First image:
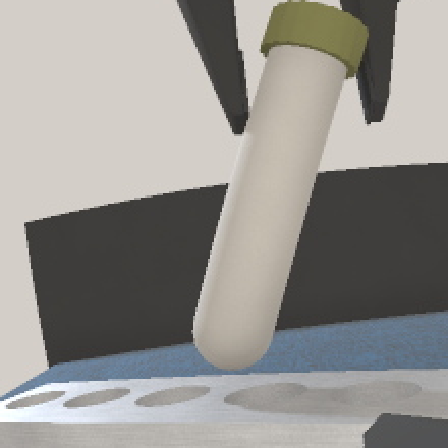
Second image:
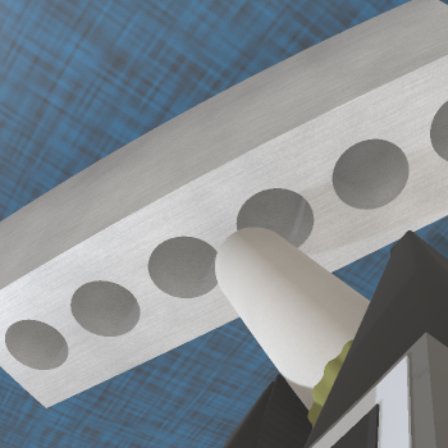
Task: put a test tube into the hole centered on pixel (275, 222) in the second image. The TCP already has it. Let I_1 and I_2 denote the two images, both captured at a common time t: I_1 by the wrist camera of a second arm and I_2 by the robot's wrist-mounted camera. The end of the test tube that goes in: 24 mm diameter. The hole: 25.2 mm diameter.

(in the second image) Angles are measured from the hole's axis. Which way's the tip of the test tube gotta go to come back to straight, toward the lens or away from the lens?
Toward
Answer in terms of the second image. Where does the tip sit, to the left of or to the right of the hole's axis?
left
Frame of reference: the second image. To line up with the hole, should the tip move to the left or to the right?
right
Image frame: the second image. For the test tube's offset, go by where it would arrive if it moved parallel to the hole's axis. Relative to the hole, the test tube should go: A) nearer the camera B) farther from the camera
A
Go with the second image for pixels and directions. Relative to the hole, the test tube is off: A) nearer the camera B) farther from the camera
B
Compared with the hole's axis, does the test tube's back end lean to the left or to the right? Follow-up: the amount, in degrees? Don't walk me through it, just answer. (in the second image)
right, 14 degrees
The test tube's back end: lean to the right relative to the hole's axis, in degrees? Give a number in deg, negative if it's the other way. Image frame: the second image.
+14
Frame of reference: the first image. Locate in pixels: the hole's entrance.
(265, 393)
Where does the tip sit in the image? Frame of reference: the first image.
(223, 367)
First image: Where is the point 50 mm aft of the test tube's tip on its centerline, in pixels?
(265, 205)
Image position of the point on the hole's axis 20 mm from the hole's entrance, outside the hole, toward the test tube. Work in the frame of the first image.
(256, 327)
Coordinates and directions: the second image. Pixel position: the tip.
(245, 257)
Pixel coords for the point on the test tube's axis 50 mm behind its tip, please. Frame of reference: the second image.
(298, 311)
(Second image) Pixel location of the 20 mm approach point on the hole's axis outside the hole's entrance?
(282, 258)
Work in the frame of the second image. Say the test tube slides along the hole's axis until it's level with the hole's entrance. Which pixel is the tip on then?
(243, 242)
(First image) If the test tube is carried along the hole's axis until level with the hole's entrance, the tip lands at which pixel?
(228, 395)
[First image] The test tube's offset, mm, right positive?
-11 mm
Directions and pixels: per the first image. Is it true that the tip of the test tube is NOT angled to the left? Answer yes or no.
no
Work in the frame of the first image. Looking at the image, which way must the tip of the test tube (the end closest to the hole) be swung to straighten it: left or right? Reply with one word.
right
